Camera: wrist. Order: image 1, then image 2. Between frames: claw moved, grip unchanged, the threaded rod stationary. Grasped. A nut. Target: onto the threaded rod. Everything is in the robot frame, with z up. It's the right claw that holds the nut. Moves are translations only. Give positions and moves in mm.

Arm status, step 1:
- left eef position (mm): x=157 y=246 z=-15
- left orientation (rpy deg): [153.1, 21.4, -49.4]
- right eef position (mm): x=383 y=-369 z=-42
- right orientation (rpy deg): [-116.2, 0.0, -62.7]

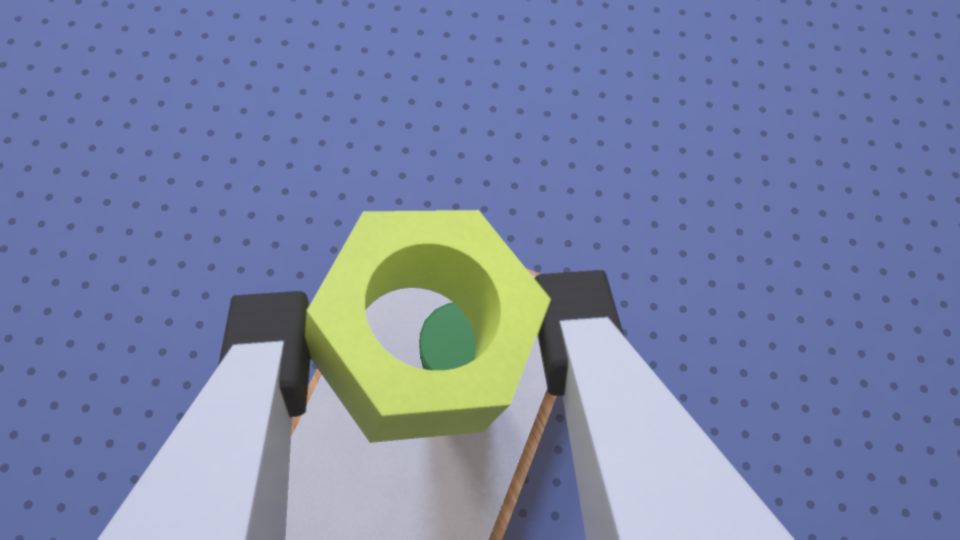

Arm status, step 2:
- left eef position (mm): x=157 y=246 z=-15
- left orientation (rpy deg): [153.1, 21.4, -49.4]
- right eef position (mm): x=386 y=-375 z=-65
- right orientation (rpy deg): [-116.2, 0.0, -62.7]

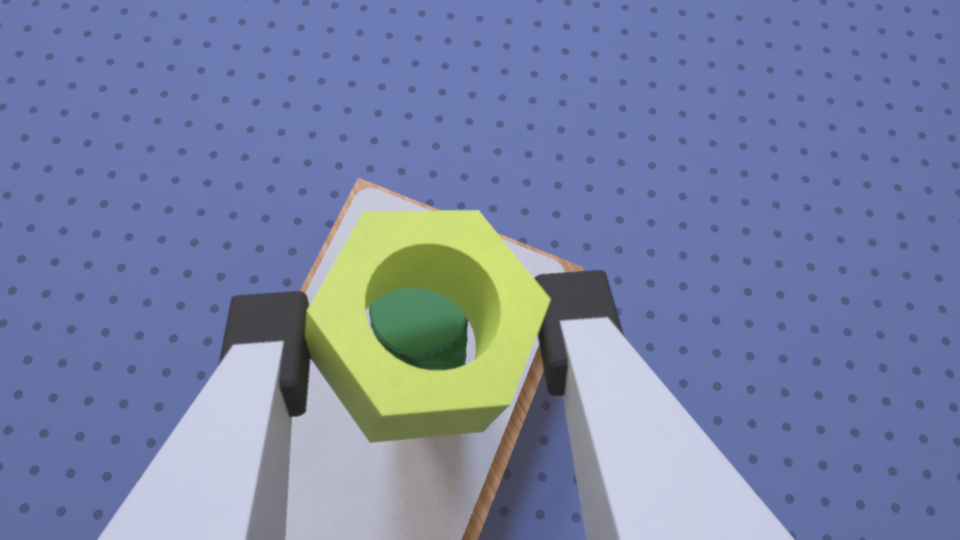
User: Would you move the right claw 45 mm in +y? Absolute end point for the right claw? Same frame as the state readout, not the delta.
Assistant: x=386 y=-330 z=-65

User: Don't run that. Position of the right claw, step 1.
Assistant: x=383 y=-369 z=-42
